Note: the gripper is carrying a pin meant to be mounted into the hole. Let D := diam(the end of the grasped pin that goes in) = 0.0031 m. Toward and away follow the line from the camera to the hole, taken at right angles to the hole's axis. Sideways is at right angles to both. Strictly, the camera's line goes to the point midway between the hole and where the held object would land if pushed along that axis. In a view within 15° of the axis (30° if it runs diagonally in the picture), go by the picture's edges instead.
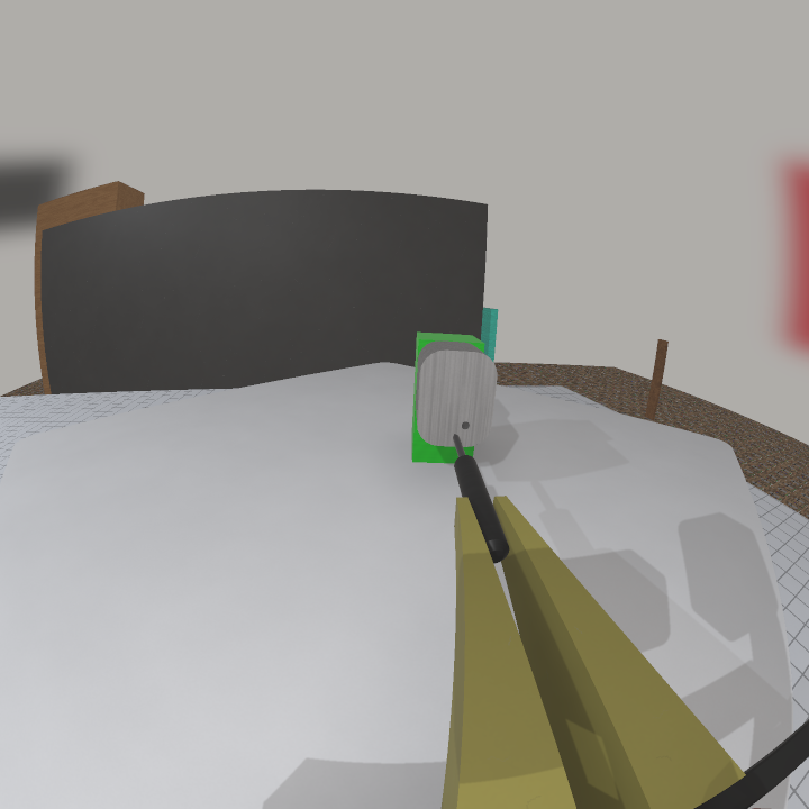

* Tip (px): (454, 434)
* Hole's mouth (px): (465, 425)
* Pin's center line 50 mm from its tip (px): (473, 489)
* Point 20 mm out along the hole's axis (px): (472, 442)
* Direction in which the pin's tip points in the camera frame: [0.00, -0.30, 0.95]
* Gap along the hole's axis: 0.2 mm
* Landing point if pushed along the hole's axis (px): (454, 433)

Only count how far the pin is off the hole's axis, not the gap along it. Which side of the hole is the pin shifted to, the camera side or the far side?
The far side, 1.9 mm.

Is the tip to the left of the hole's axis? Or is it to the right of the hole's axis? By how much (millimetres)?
Left, 6.0 mm

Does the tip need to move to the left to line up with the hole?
No

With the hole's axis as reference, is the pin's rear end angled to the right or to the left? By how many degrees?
Right, 0.4°
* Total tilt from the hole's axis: 0.7°
